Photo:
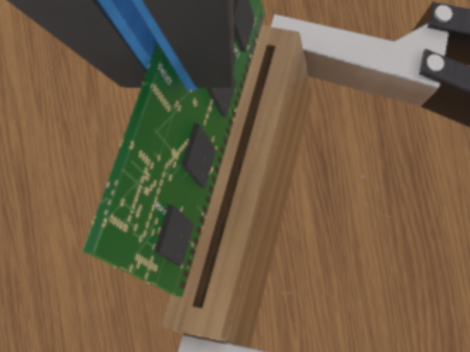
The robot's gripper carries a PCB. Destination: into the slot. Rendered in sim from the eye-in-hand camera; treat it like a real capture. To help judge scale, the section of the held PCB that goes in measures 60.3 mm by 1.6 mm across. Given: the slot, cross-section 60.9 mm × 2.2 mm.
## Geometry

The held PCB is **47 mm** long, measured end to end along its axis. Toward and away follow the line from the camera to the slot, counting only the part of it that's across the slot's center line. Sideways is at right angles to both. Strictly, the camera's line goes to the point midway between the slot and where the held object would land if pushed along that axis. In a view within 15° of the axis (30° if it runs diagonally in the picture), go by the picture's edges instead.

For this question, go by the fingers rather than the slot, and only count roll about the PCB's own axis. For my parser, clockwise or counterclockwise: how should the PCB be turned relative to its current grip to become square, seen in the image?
counterclockwise

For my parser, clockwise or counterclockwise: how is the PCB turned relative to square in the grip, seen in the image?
clockwise

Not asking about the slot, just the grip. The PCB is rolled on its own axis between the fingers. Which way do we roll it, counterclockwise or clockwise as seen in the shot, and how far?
Counterclockwise, 11.0°
